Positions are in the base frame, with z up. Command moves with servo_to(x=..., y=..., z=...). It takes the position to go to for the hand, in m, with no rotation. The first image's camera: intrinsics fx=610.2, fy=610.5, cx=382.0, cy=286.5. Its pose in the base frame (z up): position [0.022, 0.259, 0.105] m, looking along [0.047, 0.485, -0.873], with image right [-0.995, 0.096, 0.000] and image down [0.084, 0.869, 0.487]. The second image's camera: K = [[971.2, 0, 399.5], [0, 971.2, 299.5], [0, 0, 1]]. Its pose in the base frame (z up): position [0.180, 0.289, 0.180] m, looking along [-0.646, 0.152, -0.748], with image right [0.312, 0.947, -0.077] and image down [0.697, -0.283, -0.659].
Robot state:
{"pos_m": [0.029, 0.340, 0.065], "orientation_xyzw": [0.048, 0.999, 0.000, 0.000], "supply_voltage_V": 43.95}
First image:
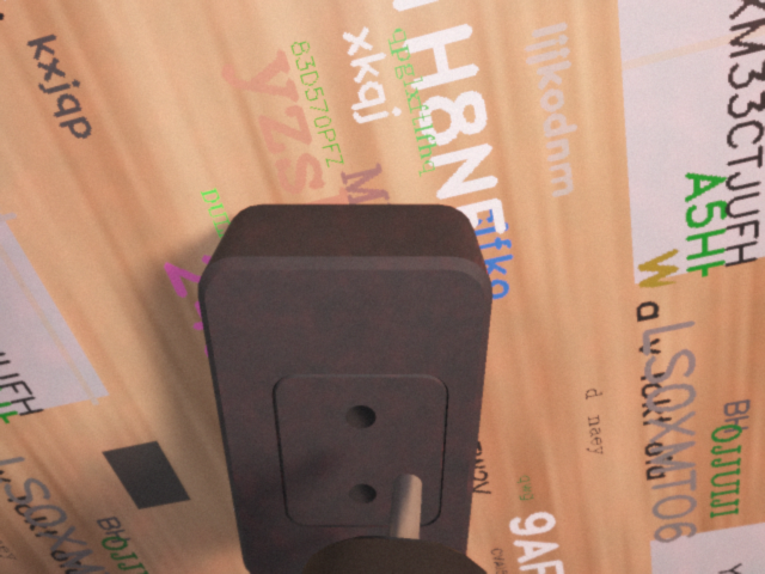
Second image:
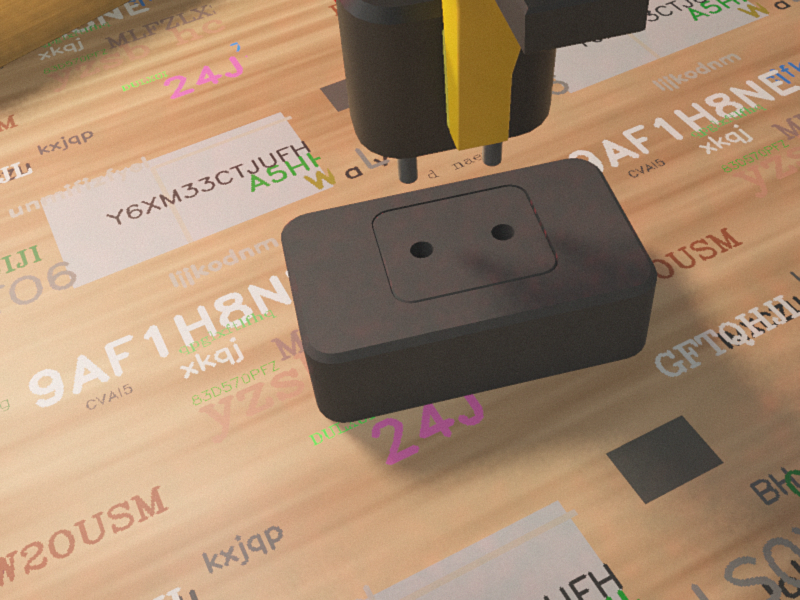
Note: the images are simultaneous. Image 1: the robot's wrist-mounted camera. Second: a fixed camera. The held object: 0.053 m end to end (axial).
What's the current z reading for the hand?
0.065 m
